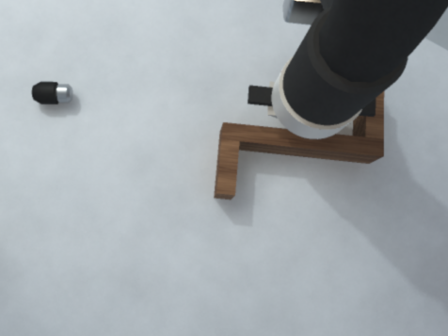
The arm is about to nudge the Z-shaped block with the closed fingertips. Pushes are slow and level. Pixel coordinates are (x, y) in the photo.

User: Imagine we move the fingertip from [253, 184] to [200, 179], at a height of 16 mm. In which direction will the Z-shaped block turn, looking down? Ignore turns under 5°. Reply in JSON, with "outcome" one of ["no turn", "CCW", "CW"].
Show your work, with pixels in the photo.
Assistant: In the photo, it goes mostly left.
The center of mass is at [298, 143].
The push's line passes below the center of mass.
Pushing left, below the center of mass, turns it clockwise.
Answer: {"outcome": "CW"}
